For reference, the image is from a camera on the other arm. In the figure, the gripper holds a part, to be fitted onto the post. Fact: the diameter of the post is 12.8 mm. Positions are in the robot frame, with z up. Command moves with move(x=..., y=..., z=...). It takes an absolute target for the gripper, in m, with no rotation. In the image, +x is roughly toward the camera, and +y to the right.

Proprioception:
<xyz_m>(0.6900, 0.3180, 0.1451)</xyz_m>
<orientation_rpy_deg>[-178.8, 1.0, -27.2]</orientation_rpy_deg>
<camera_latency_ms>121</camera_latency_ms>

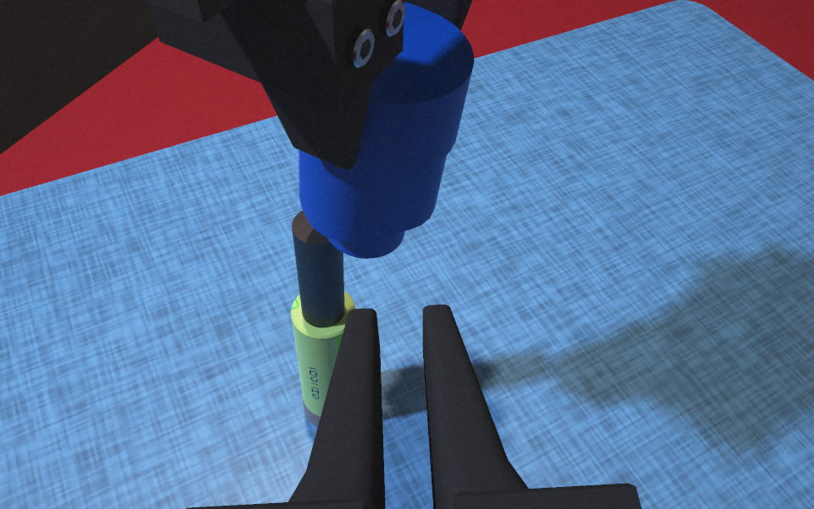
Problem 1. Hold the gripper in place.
move(x=0.6900, y=0.3180, z=0.1451)
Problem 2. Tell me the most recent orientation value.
[-178.8, 1.0, -27.2]
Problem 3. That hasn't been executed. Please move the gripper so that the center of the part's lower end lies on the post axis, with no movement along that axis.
move(x=0.6862, y=0.3056, z=0.1451)
